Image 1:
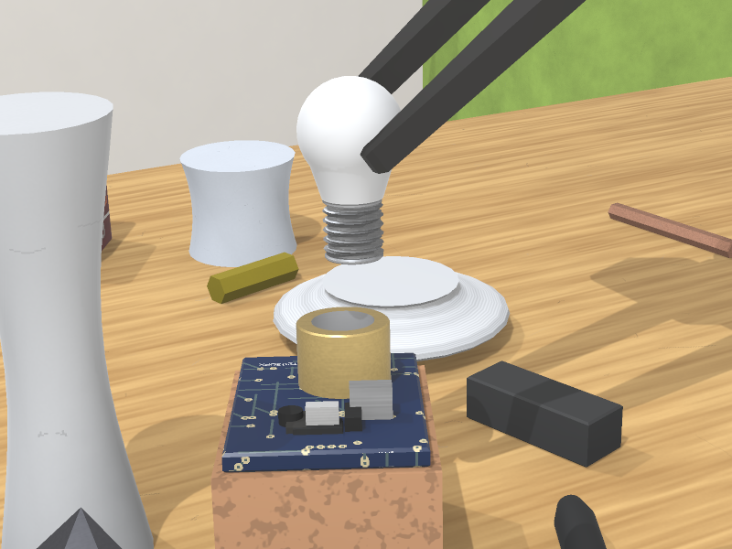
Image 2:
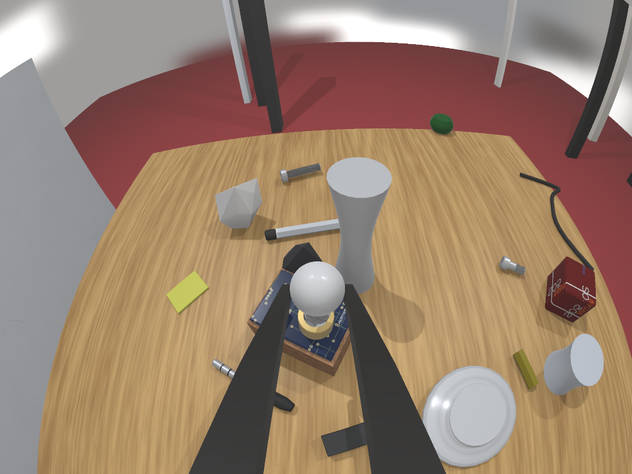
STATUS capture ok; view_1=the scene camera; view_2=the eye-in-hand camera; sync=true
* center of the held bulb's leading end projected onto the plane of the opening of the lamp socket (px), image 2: (317, 321)

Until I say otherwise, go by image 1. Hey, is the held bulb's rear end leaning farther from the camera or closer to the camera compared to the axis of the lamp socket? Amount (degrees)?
0.0°
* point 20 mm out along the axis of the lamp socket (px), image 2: (315, 302)
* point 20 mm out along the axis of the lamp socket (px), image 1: (340, 236)

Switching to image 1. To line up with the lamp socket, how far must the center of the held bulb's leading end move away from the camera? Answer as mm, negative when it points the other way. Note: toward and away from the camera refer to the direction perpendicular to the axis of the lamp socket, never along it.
-2
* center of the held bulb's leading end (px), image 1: (354, 257)
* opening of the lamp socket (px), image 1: (342, 320)
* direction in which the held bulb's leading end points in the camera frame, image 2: [0.00, 0.60, 0.80]
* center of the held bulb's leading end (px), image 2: (317, 312)
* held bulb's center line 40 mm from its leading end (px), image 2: (317, 277)
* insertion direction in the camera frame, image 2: [0.00, 0.60, 0.80]
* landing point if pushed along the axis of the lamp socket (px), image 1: (355, 316)
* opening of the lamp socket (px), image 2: (315, 315)
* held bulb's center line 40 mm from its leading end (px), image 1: (349, 82)

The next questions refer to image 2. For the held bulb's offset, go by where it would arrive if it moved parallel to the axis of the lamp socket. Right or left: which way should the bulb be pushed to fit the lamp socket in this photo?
It should be pushed to the left.

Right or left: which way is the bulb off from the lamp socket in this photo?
It's off to the right.

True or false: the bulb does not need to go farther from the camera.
False

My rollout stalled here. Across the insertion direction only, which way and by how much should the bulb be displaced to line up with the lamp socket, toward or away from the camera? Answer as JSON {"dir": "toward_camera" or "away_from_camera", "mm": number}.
{"dir": "away_from_camera", "mm": 4}
